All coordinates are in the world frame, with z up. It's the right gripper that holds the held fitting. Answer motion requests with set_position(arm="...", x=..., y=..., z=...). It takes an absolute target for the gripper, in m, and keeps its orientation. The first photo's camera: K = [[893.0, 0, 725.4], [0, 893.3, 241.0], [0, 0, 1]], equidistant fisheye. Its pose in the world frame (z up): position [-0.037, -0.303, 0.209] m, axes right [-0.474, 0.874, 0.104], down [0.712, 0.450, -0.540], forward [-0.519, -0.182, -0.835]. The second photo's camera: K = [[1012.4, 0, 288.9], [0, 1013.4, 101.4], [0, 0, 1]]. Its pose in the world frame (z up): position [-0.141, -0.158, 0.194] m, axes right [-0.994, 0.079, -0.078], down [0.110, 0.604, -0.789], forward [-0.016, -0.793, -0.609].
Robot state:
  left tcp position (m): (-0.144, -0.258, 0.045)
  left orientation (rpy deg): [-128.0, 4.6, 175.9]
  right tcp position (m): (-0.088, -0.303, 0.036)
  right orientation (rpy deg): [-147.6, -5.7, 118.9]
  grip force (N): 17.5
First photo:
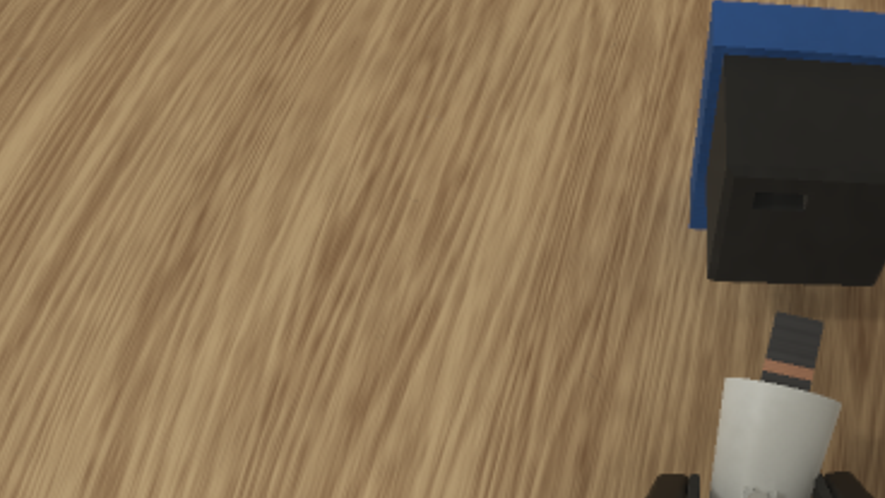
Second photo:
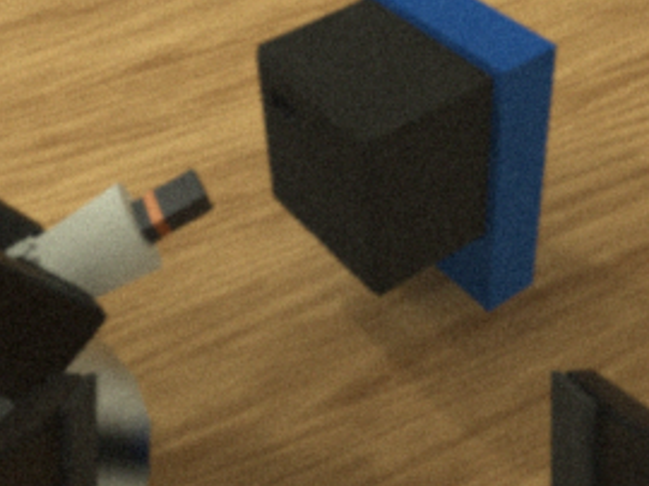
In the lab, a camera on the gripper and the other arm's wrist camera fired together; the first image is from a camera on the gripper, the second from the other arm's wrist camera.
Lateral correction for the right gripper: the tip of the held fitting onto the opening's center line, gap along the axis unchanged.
set_position(arm="right", x=-0.086, y=-0.306, z=0.043)
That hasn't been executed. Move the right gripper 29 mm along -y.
set_position(arm="right", x=-0.088, y=-0.332, z=0.036)
